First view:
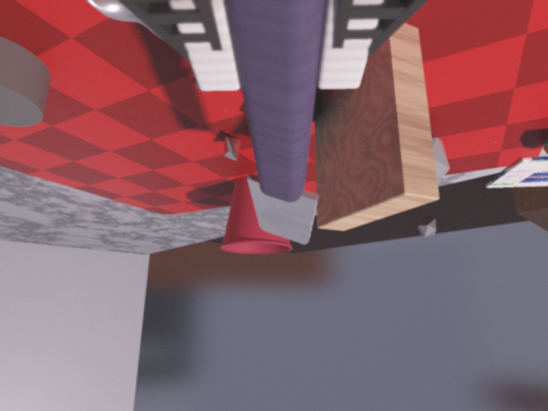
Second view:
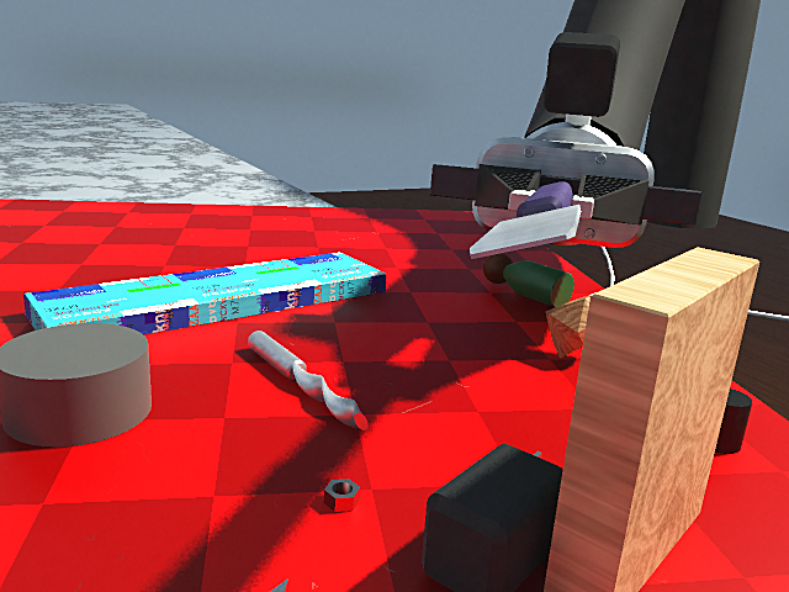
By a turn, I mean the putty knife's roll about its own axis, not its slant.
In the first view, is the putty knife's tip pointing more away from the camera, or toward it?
away

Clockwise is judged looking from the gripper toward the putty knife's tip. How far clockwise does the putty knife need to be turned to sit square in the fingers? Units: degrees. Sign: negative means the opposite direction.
-19

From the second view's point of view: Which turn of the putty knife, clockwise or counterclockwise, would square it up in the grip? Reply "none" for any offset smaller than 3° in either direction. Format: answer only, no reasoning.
clockwise

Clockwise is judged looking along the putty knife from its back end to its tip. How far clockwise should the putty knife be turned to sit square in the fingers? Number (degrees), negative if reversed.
-19
